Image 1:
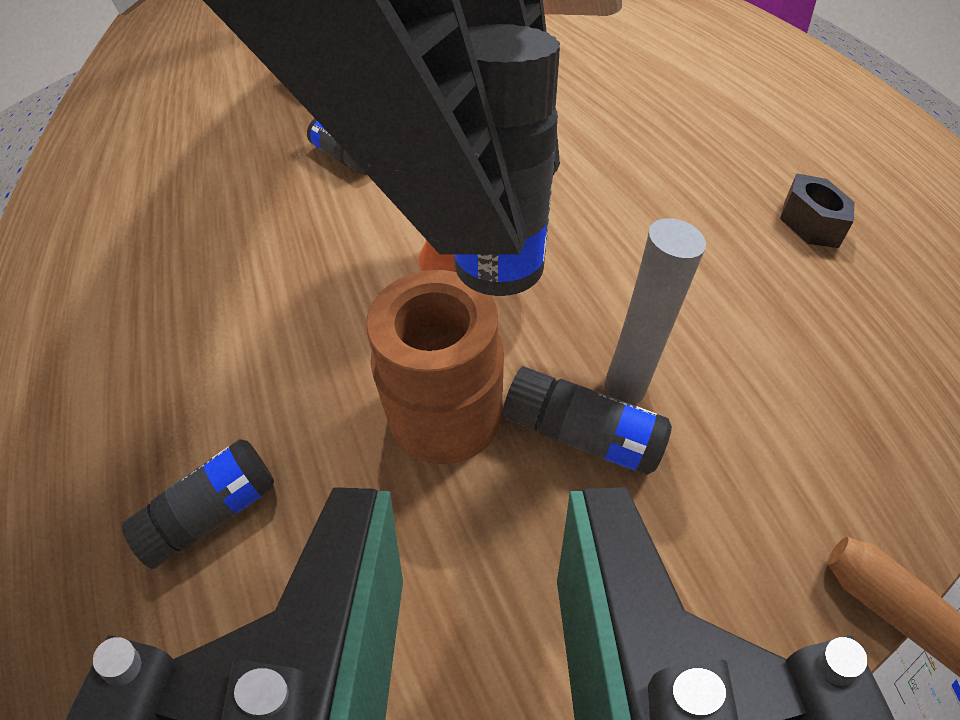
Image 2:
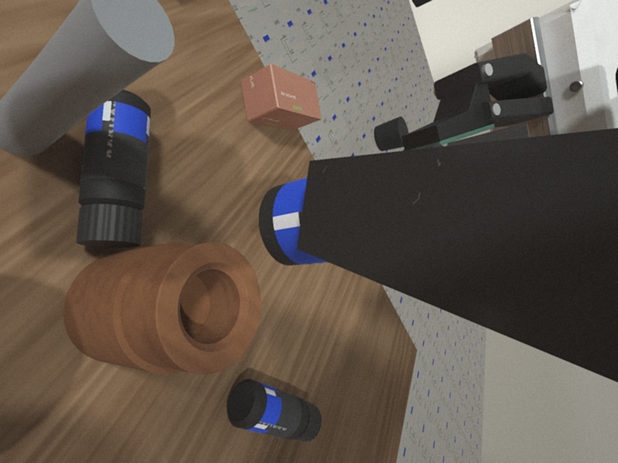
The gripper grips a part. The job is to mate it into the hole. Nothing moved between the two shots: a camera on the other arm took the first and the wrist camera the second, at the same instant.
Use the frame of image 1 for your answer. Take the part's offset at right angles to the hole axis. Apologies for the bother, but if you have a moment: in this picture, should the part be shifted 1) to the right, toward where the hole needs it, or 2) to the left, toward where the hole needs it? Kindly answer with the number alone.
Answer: 2
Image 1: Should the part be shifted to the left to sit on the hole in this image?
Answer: Yes
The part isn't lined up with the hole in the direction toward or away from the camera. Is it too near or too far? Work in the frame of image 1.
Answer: Too near
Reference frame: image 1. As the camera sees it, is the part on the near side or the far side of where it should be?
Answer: the near side
